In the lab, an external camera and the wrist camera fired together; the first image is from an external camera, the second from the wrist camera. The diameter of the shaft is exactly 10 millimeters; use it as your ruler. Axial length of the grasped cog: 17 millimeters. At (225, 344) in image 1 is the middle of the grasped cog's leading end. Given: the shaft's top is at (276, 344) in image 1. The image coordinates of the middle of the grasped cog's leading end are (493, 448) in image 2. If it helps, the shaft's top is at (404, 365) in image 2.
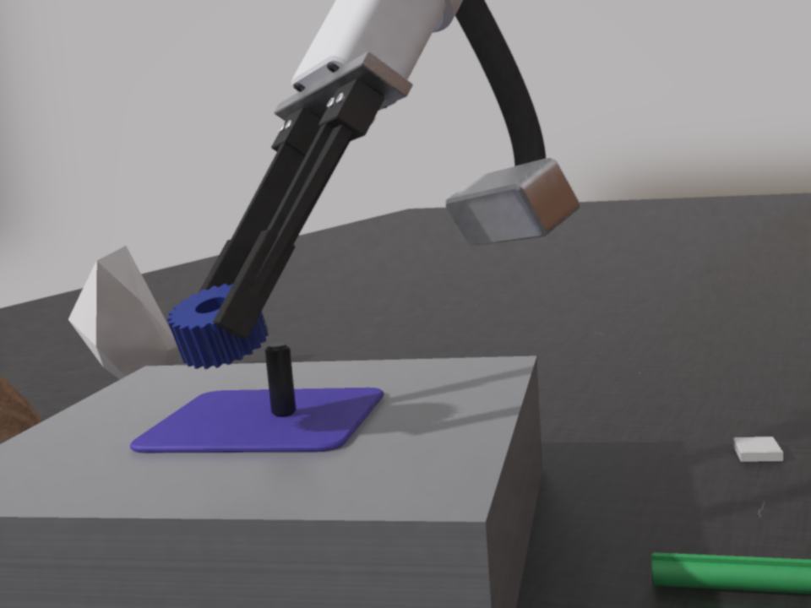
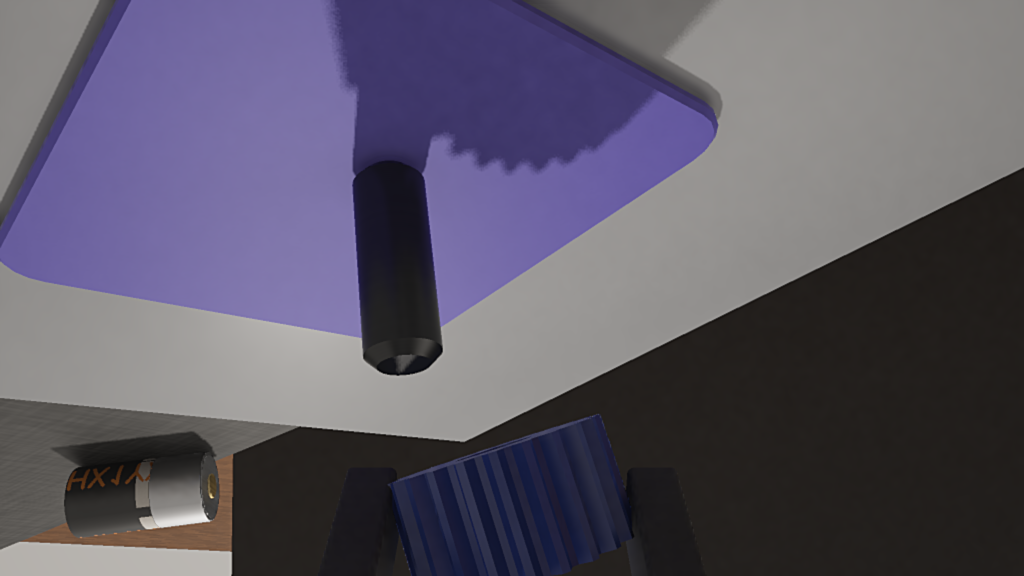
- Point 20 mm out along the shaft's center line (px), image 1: (271, 294)
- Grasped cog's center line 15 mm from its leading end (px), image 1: (212, 309)
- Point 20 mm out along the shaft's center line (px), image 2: (418, 530)
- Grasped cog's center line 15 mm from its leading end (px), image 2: (525, 549)
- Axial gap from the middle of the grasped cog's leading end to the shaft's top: 5.5 mm
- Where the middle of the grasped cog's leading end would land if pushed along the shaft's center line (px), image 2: (489, 412)
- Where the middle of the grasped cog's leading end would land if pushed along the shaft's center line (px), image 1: (227, 359)

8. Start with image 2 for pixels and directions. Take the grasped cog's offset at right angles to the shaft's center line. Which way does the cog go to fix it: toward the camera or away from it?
Toward the camera, 23.2 mm.

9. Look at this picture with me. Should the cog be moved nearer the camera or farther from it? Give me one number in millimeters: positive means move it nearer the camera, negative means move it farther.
+23.2 mm

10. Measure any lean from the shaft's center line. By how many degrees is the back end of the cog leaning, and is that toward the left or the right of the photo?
11°, toward the right.

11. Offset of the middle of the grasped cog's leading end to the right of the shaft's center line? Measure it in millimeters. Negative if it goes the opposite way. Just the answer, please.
10.7

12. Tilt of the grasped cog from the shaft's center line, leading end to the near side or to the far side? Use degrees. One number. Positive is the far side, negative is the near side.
-16

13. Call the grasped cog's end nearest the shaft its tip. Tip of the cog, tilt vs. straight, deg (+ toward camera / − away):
16°

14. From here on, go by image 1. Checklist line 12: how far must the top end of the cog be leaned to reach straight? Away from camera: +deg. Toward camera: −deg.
15°
